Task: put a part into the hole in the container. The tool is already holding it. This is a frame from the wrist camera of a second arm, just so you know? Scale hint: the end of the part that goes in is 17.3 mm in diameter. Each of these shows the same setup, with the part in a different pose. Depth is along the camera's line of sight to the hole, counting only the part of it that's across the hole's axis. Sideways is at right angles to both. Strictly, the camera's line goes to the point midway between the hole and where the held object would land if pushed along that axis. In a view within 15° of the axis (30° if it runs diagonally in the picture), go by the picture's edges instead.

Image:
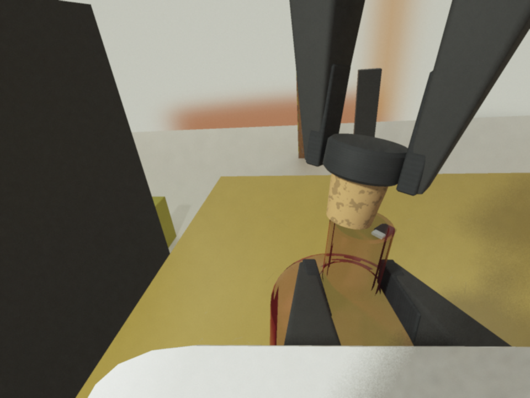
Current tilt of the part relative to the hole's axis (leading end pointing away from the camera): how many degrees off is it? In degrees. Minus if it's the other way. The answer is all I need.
-8
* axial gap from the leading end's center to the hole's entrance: 2.6 mm

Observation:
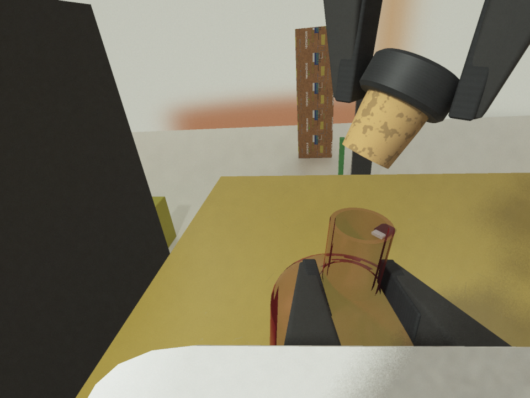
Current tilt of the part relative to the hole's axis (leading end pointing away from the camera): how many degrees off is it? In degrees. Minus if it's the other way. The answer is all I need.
-18
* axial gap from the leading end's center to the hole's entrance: 24.9 mm

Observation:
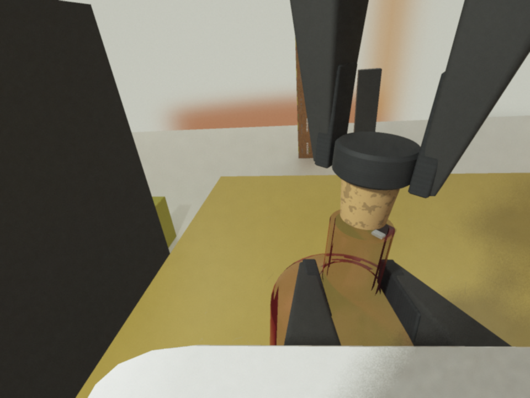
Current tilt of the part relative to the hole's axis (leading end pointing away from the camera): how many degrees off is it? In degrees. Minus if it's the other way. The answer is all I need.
0
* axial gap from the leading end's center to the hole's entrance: 2.9 mm

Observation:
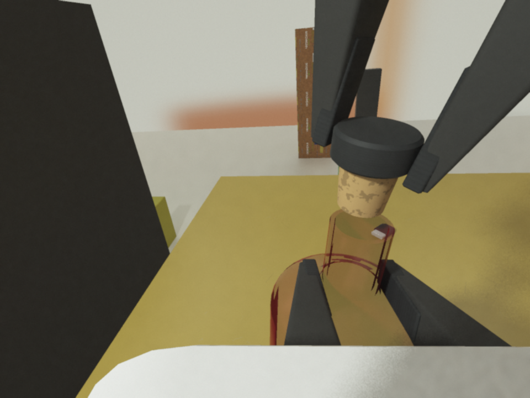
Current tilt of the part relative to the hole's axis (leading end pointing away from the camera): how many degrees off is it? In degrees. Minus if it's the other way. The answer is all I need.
4
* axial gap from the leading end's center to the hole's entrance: 7.2 mm

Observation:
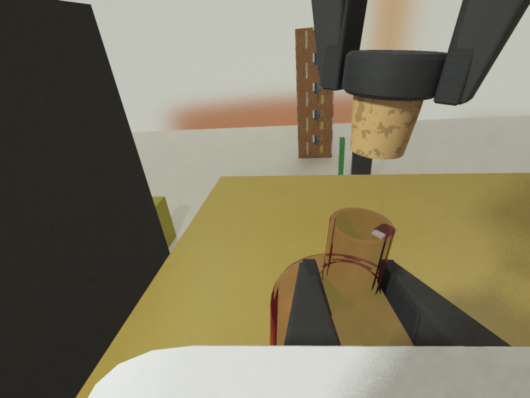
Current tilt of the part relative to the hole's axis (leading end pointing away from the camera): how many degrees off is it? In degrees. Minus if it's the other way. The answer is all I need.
0
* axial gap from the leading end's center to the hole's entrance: 26.3 mm

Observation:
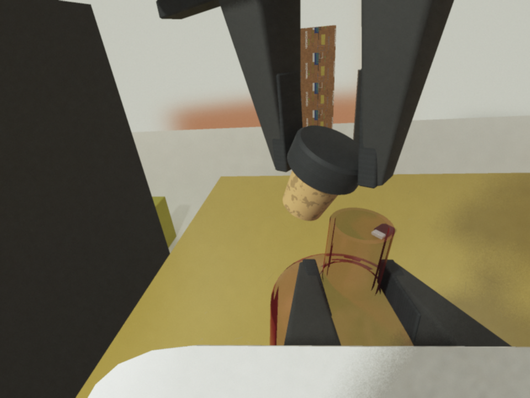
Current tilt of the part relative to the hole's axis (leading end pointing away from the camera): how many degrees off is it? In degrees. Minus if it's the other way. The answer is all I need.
7
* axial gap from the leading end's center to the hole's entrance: 2.8 mm

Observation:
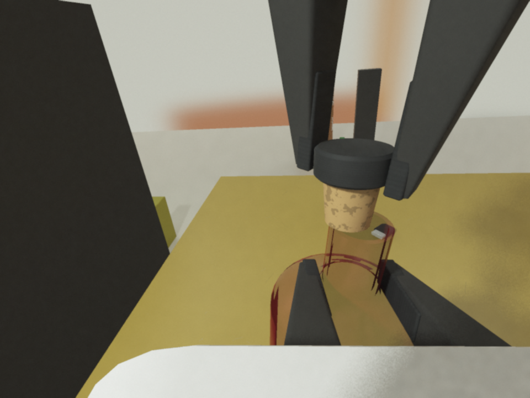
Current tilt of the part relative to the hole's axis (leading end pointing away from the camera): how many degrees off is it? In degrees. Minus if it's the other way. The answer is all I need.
-4
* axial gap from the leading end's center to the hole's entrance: 0.9 mm

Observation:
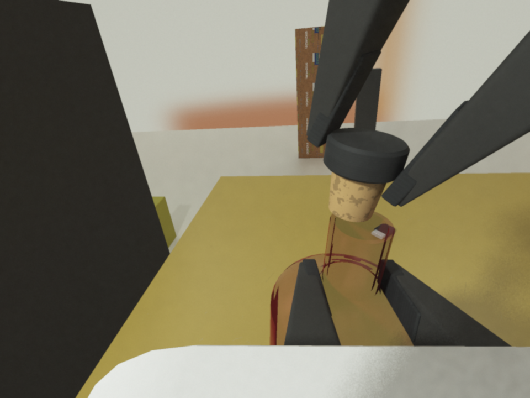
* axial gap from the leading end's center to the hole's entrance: 2.7 mm
